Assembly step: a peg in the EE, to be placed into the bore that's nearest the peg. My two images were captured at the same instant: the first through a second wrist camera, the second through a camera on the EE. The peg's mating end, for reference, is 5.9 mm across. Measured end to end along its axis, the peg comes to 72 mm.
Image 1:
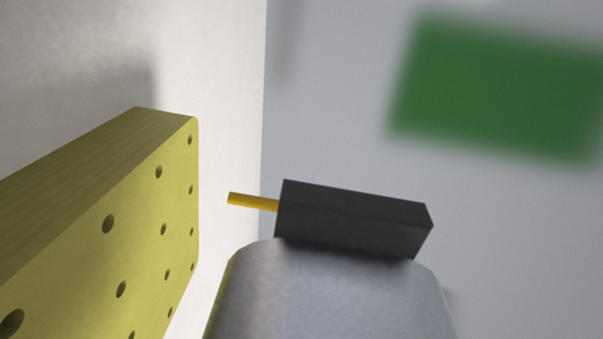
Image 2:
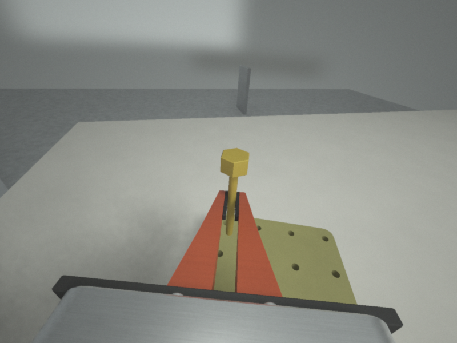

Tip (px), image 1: (228, 197)
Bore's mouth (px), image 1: (158, 171)
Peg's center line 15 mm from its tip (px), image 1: (260, 203)
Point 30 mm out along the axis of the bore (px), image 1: (225, 182)
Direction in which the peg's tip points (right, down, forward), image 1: [-0.98, -0.17, -0.03]
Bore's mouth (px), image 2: (219, 253)
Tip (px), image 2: (229, 232)
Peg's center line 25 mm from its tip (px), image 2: (230, 210)
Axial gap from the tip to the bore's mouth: 32.3 mm
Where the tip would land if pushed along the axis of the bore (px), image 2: (227, 255)
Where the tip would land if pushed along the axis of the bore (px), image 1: (159, 185)
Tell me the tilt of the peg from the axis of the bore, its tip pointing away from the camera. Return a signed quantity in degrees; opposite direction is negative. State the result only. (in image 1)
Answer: 0
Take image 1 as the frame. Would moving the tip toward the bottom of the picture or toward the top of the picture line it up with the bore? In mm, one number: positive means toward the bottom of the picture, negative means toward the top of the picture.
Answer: -6.4
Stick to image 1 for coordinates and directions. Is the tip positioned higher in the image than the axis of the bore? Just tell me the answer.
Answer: No
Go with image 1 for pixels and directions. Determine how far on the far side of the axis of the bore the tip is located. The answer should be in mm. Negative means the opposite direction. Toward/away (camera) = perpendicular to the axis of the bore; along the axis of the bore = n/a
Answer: 3.5
